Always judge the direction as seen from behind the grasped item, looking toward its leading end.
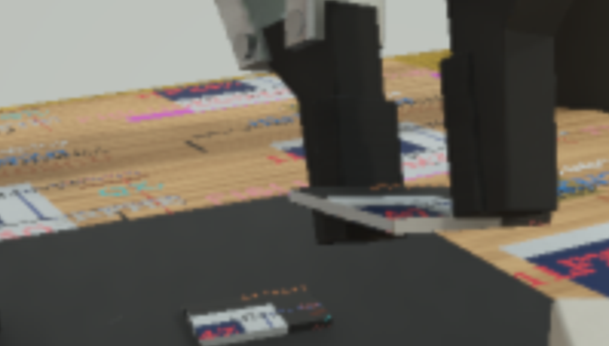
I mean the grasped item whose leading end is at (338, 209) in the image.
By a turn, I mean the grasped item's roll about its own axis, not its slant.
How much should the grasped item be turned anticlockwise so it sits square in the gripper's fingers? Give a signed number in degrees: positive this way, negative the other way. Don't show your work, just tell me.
-18
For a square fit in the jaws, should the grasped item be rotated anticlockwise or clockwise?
Clockwise
